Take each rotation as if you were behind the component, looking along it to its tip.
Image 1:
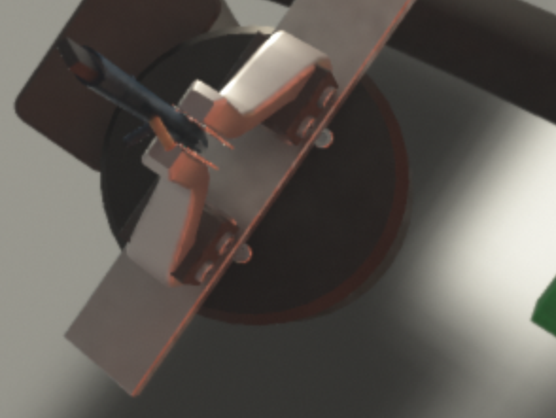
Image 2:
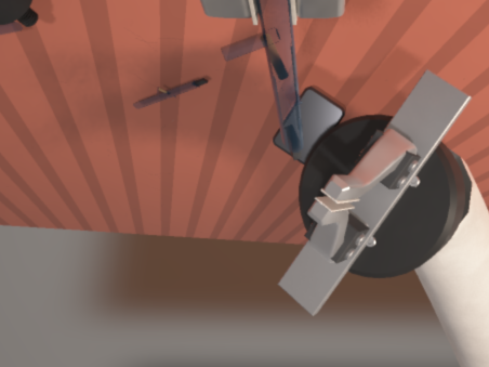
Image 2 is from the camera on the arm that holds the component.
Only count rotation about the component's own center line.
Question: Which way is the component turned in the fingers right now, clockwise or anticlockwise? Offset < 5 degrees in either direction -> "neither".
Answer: anticlockwise
